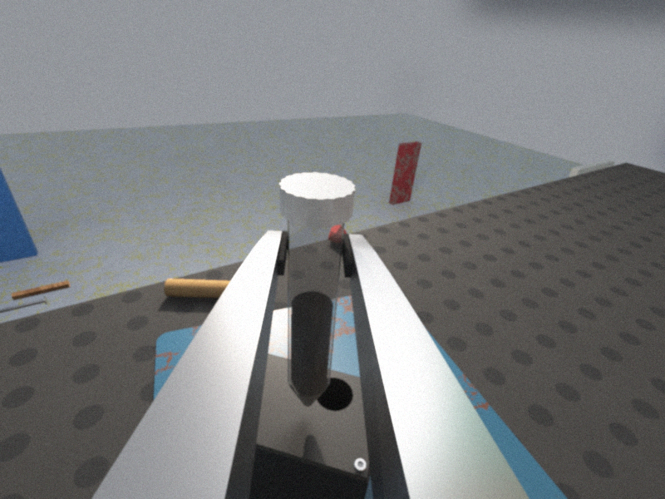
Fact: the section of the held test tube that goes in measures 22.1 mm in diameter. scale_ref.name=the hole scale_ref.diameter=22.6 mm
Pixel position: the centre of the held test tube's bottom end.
(307, 402)

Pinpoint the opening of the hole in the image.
(334, 393)

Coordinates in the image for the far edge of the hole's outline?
(335, 377)

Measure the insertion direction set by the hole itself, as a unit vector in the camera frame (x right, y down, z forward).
[-0.07, 0.85, 0.53]

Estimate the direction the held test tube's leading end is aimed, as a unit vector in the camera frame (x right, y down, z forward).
[-0.07, 0.86, 0.51]

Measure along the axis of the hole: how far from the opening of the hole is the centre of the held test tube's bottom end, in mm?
9 mm

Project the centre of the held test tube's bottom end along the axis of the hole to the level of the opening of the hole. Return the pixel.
(307, 412)

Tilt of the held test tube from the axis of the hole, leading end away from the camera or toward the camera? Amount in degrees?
1° toward

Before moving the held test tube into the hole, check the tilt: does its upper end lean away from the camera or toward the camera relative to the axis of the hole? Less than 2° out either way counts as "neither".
neither

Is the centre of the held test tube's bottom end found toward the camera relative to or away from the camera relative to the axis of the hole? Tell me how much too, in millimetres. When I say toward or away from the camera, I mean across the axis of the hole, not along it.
13 mm toward

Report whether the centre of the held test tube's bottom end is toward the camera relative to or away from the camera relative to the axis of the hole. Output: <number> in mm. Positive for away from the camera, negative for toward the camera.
-13

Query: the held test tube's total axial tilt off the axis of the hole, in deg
1
